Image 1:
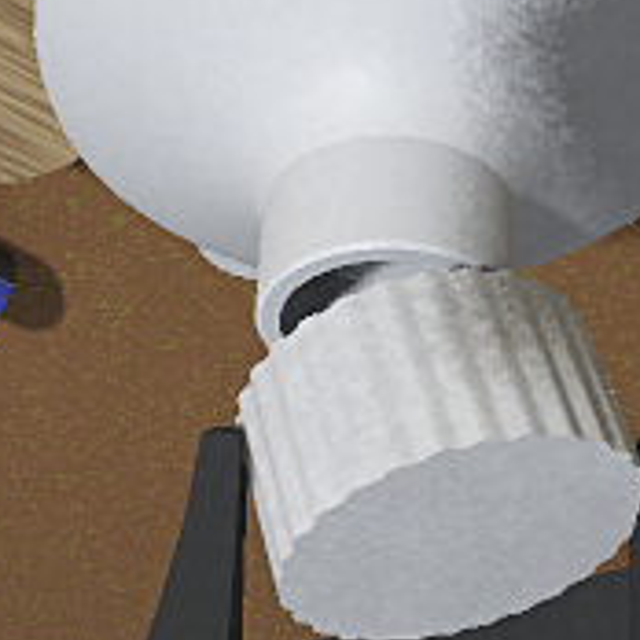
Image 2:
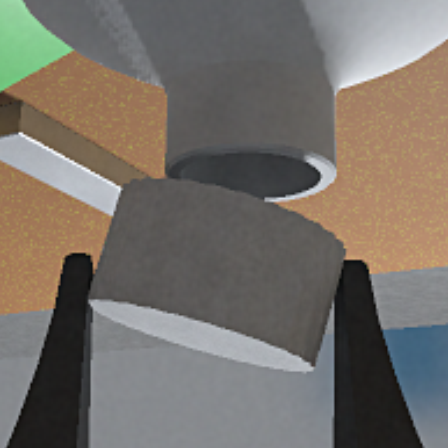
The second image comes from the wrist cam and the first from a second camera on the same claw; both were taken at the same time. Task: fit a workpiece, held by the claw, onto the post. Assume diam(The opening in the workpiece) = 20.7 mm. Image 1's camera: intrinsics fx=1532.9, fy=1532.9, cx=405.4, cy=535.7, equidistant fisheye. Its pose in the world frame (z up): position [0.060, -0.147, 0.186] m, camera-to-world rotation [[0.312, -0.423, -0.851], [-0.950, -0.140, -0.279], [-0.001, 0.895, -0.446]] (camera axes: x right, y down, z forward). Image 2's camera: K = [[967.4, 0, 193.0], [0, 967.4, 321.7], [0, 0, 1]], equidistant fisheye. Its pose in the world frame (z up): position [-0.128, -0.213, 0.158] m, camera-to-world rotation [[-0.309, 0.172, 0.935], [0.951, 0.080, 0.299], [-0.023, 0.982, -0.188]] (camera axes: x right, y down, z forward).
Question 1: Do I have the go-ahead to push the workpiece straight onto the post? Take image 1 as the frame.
Not yet. Swing the workpiece's tail end 15° left and 3° farther from the camera, pivoting on its leading end. Move the workpiece 2 mm left. Then push it straight on.
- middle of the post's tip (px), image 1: [388, 325]
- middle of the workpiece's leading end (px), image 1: [414, 388]
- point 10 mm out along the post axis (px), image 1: [387, 441]
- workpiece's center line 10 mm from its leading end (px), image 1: [451, 502]
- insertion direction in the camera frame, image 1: [0.00, -0.90, 0.45]
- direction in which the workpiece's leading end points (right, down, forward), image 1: [-0.26, -0.84, 0.47]
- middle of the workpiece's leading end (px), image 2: [233, 222]
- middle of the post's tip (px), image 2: [250, 177]
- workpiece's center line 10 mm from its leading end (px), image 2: [208, 306]
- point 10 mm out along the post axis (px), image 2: [249, 261]
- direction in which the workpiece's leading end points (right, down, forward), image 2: [0.28, -0.95, 0.13]
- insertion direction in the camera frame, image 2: [0.02, -0.98, 0.19]
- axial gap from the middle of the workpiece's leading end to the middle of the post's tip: 5 mm
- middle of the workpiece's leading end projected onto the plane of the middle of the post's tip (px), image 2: [233, 176]
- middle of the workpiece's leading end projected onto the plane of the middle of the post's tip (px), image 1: [414, 325]
